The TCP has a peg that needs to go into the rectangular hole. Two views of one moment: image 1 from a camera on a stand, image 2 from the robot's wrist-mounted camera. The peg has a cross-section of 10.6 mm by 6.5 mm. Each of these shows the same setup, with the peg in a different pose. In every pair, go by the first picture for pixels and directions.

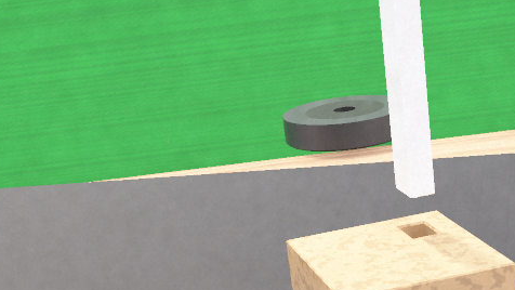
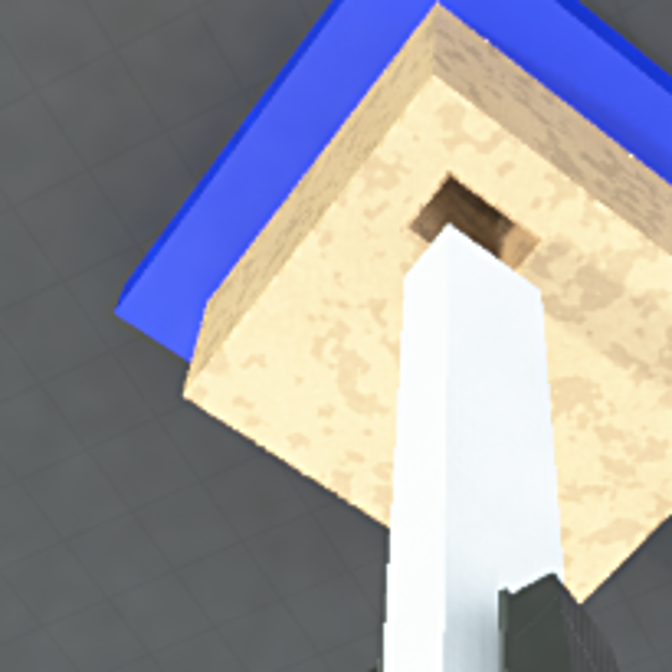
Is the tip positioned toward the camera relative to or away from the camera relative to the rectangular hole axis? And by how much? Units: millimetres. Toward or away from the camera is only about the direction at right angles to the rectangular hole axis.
away, 0.1 mm

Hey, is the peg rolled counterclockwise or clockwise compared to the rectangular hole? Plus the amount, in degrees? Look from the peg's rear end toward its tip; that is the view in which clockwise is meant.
0 degrees
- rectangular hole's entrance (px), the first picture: x=418, y=229
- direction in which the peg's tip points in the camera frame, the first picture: [0.11, 0.94, 0.33]

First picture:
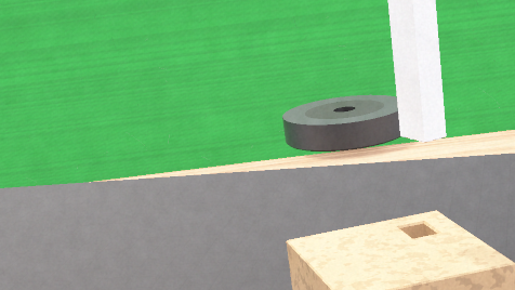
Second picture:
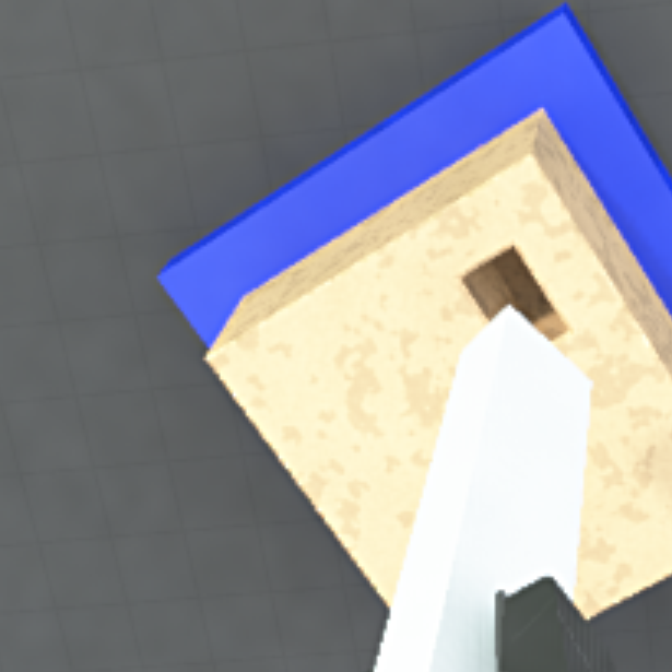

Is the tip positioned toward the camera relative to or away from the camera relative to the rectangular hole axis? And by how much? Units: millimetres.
away, 1.4 mm

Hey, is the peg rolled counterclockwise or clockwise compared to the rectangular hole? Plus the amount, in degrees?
counterclockwise, 14 degrees
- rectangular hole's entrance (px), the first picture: x=418, y=229
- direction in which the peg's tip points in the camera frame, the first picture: [0.12, 0.94, 0.33]

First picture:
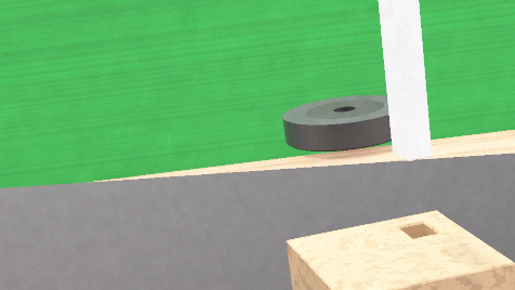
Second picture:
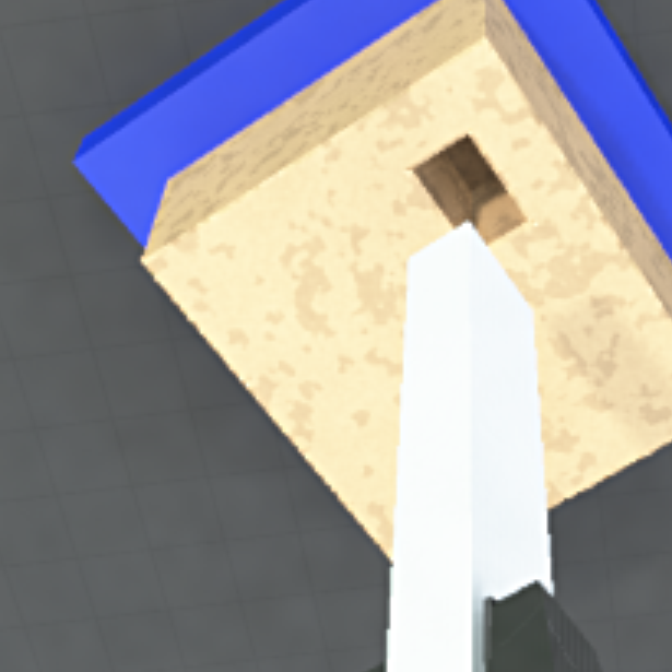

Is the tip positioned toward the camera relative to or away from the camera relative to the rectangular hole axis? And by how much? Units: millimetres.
0.0 mm

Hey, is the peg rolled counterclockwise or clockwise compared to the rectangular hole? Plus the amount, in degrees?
0 degrees
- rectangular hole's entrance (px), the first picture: x=418, y=229
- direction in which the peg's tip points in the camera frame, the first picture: [0.12, 0.94, 0.33]
